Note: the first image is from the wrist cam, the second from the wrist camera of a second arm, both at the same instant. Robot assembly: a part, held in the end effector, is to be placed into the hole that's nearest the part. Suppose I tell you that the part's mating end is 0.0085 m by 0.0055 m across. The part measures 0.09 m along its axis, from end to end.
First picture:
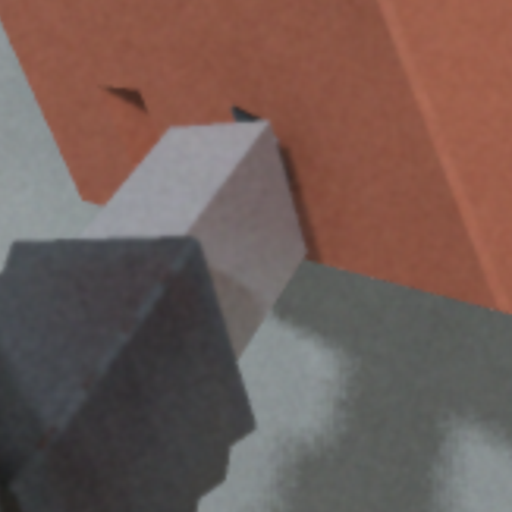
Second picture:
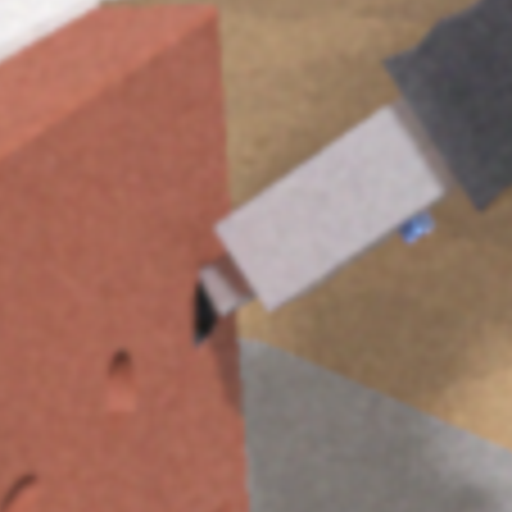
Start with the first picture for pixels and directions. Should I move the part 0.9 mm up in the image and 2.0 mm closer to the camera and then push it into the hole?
Not yet. That move goes the wrong way. Swing the part's back end 13° up in the image and 31° farther from the camera, pivoting on its leading end. Roll it 10° counterclockwise, as seen from its back end. Shift the part 0.9 mm up in the image and 2.0 mm farther from the camera. Then push it straight in.
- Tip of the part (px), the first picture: (259,161)
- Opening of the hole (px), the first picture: (262,149)
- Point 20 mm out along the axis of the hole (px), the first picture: (104,243)
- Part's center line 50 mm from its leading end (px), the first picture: (37,465)
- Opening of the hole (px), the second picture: (204,309)
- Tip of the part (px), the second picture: (219,290)
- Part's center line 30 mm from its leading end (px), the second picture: (439,139)
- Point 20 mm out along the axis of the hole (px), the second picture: (380,312)
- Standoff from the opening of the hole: 1.9 mm
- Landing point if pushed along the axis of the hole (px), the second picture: (203,290)
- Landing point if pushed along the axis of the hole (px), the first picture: (274,152)
